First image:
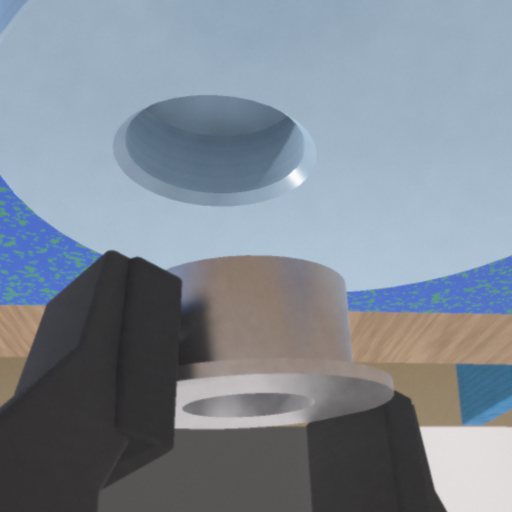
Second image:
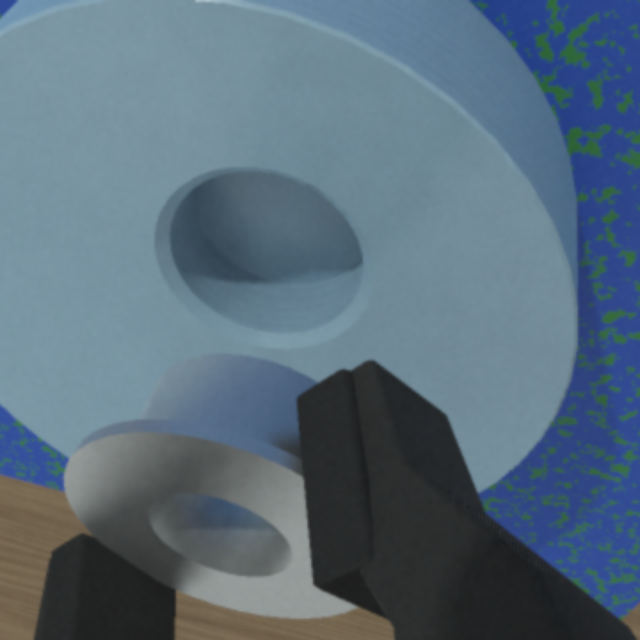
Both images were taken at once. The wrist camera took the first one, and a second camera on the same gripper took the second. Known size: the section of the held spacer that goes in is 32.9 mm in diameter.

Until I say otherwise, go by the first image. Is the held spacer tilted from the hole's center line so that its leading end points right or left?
Left

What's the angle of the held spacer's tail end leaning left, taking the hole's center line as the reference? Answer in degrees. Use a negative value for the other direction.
-3

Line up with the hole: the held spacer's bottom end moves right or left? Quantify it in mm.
5.1 mm left

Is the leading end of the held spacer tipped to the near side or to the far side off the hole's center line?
Near side

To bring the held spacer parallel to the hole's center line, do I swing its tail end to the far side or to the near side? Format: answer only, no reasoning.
Near side

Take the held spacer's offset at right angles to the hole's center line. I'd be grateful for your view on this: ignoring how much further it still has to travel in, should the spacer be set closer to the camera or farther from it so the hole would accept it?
farther

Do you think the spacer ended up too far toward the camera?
Yes
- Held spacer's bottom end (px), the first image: (243, 293)
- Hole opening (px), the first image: (216, 158)
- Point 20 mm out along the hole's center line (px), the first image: (213, 256)
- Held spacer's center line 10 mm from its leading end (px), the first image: (246, 353)
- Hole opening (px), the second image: (262, 267)
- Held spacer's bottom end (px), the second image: (258, 432)
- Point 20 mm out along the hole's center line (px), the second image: (230, 350)
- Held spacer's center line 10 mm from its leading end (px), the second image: (238, 487)
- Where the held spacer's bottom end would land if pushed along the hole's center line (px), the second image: (300, 300)
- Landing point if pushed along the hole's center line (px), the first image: (244, 136)
